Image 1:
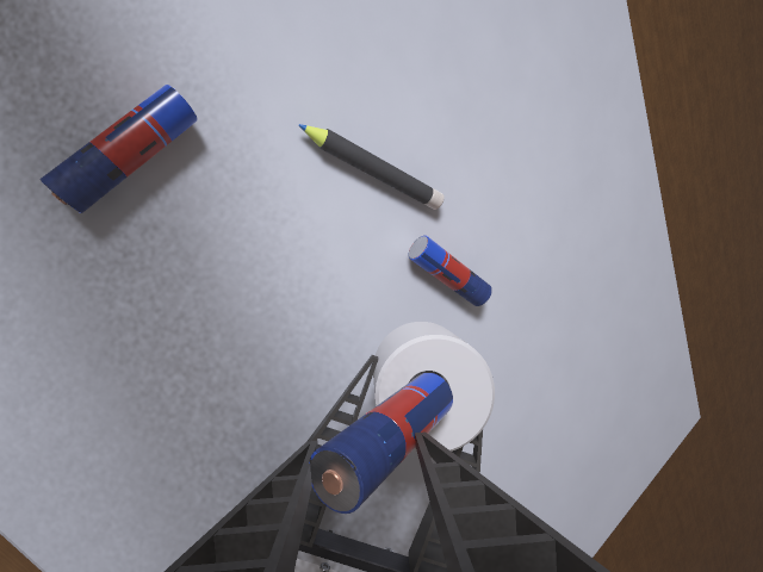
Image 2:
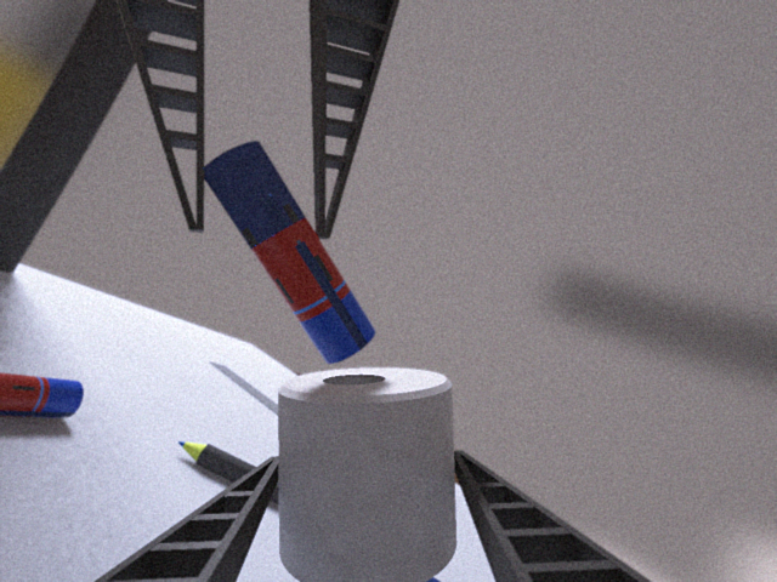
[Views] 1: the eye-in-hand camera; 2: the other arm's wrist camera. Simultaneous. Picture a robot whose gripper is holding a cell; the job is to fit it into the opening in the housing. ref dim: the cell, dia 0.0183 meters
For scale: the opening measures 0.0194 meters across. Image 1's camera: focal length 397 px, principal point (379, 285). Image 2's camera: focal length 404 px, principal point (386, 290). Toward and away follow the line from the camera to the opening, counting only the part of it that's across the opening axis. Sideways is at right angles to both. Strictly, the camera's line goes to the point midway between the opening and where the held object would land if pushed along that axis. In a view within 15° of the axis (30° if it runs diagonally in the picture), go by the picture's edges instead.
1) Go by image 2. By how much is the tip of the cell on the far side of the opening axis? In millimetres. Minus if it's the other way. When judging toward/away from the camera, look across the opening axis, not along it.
2
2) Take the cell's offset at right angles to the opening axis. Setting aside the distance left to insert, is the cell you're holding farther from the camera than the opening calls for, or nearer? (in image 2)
Farther
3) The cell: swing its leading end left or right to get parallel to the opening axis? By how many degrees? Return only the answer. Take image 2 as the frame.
29.8° left
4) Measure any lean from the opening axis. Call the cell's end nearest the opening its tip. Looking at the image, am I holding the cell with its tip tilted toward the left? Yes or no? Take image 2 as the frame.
No
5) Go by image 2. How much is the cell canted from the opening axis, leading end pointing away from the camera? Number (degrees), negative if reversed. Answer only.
15.6
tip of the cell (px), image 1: (431, 394)
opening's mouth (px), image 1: (428, 392)
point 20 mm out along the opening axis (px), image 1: (436, 409)
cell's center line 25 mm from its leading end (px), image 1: (403, 419)
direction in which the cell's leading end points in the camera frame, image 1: [0.51, -0.12, 0.85]
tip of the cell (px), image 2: (351, 346)
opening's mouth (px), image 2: (354, 379)
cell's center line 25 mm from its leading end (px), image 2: (308, 279)
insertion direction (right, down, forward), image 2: [0.02, 1.00, -0.05]
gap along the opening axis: 10 mm
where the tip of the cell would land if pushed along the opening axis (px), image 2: (351, 378)
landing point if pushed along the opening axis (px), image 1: (428, 387)
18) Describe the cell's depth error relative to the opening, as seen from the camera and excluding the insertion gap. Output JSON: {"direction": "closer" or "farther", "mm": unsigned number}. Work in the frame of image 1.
{"direction": "closer", "mm": 2}
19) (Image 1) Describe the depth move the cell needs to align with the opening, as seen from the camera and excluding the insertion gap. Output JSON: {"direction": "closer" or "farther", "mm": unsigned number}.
{"direction": "farther", "mm": 2}
